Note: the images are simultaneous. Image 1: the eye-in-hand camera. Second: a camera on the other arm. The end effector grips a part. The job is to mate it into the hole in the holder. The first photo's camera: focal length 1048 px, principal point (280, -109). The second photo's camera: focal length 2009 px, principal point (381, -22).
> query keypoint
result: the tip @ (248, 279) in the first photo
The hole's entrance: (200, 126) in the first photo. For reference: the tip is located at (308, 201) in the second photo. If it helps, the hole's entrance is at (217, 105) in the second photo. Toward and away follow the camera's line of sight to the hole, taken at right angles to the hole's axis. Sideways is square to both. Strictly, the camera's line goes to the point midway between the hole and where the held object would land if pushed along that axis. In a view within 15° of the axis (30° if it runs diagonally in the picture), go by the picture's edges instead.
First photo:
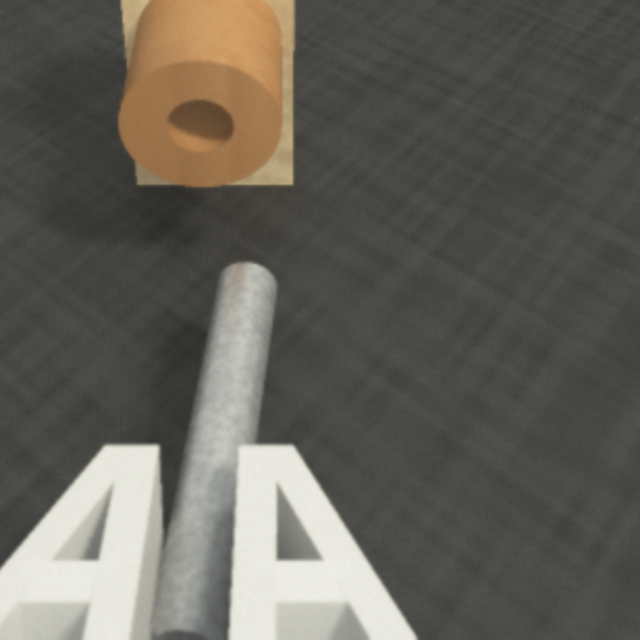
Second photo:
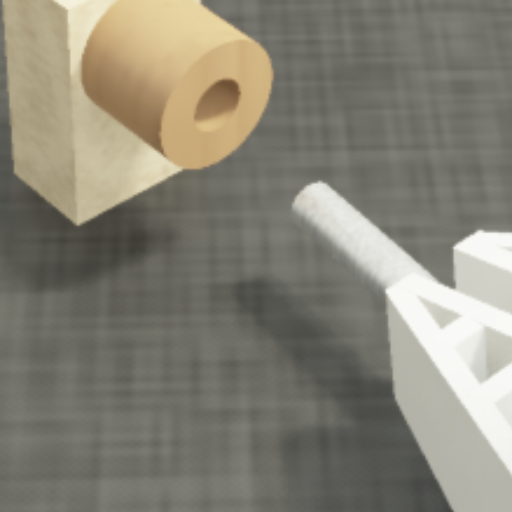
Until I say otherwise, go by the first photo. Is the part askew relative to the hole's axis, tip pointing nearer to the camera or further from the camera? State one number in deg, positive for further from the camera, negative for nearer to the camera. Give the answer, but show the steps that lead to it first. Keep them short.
If it were straight, the part would be seen about 49° from end-on
It's seen about 48° from end-on
Its back end leans 49 - 48 = 1° nearer to the camera, so its tip points further from the camera
Answer: 1
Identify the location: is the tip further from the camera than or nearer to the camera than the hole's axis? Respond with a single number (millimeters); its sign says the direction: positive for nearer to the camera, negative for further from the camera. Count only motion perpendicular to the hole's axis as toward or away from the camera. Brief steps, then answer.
The first photo: tip at (248, 279), hole at (200, 126)
The second photo: tip at (308, 201), hole at (217, 105)
Let g be the gap along the axis, d the offset away from the first photo's camera, and s the offset to the right in the first photo
s ≈ 7.0 mm
In the first photo it looks 17.0 mm out along the axis: 0.66 g + 0.75 d - 0.03 s = 17.0
In the second photo it looks 3.4 mm across the axis (down is positive): 0.7 d - 0.72 s = 3.4
Solving: g = 12.4 mm, d = 12.1 mm
Answer: -12.1
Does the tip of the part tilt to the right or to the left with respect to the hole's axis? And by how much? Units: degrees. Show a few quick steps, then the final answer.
Tip at (248, 279)
30 mm back along its center line: (205, 534)
If it were straight, that would be at (240, 540)
The difference has a component of 35.0 px to the left
At about 10.85 px/mm, that's 35.0 / 10.85 = 3.2 mm
Its back end leans asin(3.2 / 30) = 6° that way, so its tip points to the right
Answer: Right, 6 degrees
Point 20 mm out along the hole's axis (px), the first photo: (187, 254)
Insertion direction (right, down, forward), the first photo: [0.00, -0.48, 0.88]
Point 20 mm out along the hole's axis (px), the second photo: (315, 176)
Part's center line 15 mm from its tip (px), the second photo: (374, 259)
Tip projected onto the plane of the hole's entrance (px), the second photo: (249, 158)
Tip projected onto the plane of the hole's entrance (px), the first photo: (251, 202)
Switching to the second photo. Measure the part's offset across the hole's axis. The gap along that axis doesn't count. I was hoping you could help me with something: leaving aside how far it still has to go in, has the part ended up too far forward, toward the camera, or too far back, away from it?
back
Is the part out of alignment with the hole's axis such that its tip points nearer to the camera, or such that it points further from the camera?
Further
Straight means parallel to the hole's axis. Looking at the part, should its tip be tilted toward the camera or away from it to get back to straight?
toward
